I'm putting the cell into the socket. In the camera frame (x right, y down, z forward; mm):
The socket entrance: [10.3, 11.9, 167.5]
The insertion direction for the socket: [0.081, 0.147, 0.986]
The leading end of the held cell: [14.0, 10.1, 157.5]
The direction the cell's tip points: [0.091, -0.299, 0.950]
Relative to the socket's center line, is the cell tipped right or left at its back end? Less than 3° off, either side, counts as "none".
none
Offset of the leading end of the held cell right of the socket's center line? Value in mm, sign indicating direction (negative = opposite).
4.5
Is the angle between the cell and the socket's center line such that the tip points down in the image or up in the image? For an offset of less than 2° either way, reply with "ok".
Up
